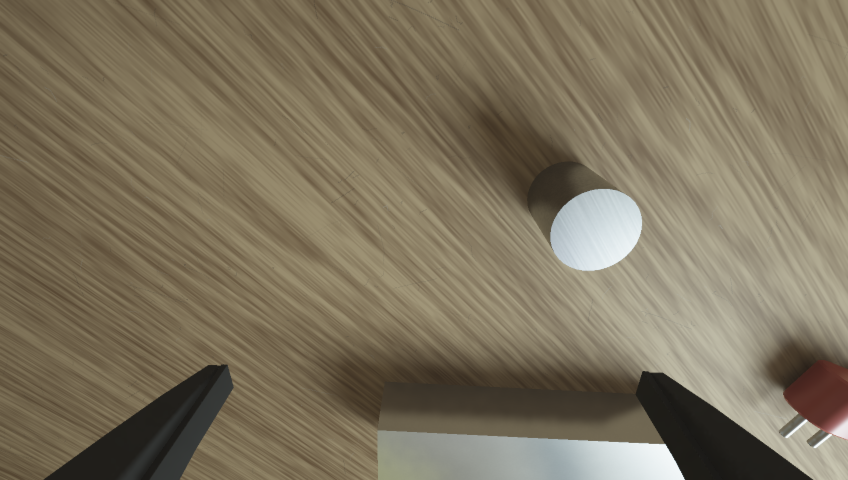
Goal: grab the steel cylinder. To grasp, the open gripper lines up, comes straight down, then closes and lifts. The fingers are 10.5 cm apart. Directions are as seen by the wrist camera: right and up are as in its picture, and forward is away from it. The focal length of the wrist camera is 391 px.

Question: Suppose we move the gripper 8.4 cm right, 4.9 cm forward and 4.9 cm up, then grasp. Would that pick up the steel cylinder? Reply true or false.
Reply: true

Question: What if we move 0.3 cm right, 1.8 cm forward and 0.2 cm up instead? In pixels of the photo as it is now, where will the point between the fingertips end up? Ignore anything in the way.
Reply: (439, 351)

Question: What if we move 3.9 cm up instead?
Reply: (432, 226)
